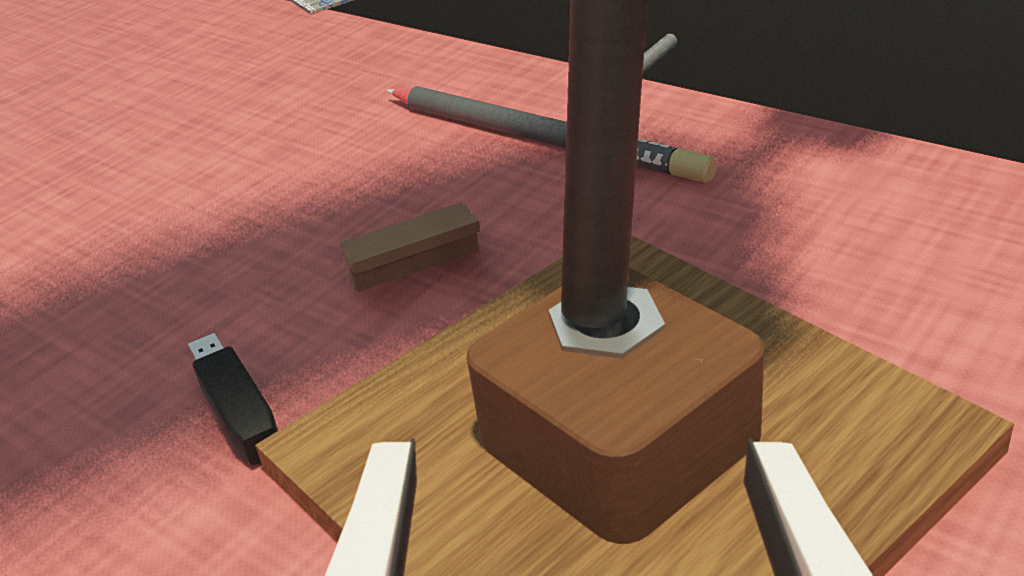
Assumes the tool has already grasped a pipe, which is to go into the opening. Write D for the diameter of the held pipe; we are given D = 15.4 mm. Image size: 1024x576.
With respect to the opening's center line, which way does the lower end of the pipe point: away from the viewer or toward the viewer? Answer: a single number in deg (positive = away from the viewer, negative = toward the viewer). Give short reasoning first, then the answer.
If it were straight, the pipe would be seen about 52° from end-on
It's seen about 56° from end-on
Its tail end leans 56 - 52 = 4° away from the viewer, so its lower end points toward the viewer
Answer: -4
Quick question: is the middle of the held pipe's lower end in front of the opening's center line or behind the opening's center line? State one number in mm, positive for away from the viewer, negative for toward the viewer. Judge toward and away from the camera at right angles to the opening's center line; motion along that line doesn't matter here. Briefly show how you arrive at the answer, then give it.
Lower end at x=593, y=309, opening at x=605, y=316
Gap along the axis ≈ 1.1 mm
Pushed straight in, it lands at x=593, y=313
Its miss has a component of 4.6 px away from the viewer
Scale that way ≈ 2.62 px/mm
Offset = 4.6 / 2.62 = 1.8 mm
Answer: +1.8
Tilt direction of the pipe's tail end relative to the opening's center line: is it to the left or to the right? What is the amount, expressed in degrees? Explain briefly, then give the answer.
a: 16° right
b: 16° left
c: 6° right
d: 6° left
Lower end at x=593, y=309
50 mm back along its center line: x=603, y=112
If it were straight, that would be at x=577, y=120
The difference has a component of 26.5 px to the right
At about 4.78 px/mm, that's 26.5 / 4.78 = 5.5 mm
Its tail end leans asin(5.5 / 50) = 6° that way, so its lower end points to the left
Answer: c
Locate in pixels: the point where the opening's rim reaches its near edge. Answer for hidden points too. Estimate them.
x=607, y=338
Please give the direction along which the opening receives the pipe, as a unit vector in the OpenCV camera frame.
[0.11, 0.80, 0.59]
